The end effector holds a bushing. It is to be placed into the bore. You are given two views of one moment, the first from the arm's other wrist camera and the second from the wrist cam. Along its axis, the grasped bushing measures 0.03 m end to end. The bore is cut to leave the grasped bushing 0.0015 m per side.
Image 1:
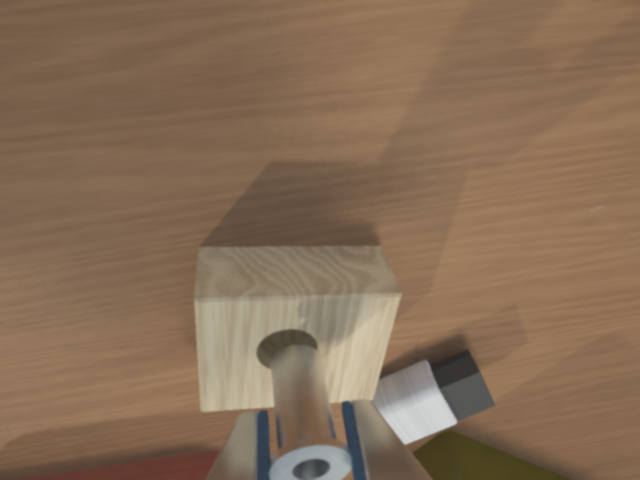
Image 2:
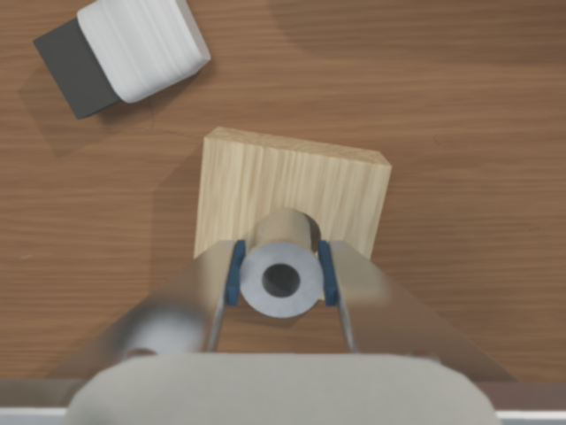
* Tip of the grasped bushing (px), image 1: x=295, y=362
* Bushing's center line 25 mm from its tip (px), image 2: x=282, y=270

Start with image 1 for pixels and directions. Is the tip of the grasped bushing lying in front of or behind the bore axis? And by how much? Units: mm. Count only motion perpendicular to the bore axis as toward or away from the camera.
Behind, 3 mm

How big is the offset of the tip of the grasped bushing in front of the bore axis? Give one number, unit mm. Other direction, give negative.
-3
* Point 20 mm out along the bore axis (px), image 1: x=295, y=416
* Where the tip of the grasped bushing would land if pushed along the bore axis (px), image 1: x=295, y=357
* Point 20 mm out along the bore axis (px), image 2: x=291, y=269
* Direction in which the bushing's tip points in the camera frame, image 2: [0.05, -0.32, 0.95]
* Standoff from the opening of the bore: 2 mm
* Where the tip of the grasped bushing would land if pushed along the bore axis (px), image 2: x=286, y=227
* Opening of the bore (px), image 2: x=292, y=237
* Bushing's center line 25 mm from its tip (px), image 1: x=308, y=448
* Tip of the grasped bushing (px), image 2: x=286, y=229

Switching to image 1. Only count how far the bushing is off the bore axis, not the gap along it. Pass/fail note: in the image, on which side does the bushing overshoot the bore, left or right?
Right

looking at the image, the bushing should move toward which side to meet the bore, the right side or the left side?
the left side
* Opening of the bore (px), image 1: x=287, y=350
